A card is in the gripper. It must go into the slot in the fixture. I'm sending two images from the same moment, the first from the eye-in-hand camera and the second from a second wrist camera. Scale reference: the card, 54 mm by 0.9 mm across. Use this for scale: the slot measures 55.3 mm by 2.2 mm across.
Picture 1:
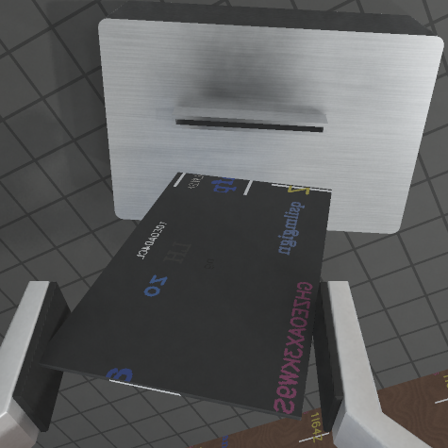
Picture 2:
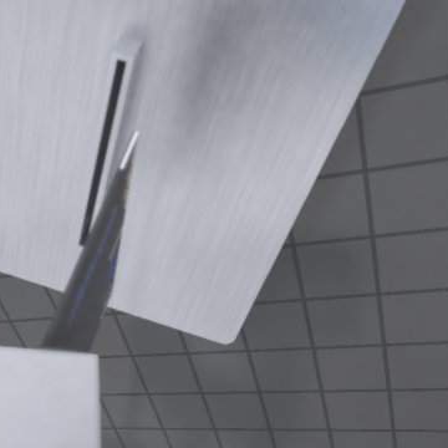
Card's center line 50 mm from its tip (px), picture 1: (212, 272)

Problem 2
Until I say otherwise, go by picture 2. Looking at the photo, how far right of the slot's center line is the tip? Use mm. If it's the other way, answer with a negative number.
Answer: 10.5

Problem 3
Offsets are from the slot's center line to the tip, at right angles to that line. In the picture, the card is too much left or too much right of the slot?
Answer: Too much right

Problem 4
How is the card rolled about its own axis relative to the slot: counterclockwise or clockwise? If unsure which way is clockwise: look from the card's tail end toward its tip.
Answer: Counterclockwise
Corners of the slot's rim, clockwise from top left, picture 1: (176, 119), (323, 127), (322, 132), (176, 124)
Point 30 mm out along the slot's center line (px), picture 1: (248, 163)
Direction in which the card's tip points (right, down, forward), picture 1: [0.22, -0.43, 0.87]
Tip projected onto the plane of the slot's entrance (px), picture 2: (143, 170)
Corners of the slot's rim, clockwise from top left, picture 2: (116, 59), (126, 62), (86, 246), (78, 244)
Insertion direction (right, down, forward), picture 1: [0.03, -0.47, 0.88]

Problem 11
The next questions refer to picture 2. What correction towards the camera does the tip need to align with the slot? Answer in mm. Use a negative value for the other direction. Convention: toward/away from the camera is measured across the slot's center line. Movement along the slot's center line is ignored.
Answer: -3.7

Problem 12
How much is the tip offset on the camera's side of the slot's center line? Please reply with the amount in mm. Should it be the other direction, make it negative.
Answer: 3.7

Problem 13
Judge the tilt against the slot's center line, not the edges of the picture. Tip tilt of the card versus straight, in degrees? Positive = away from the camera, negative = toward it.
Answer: -11°
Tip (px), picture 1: (252, 181)
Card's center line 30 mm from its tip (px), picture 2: (78, 332)
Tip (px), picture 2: (121, 223)
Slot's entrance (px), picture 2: (99, 164)
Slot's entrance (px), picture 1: (249, 125)
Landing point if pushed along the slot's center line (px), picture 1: (253, 152)

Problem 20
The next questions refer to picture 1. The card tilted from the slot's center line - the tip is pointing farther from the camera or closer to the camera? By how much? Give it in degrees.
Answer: Farther, 1°
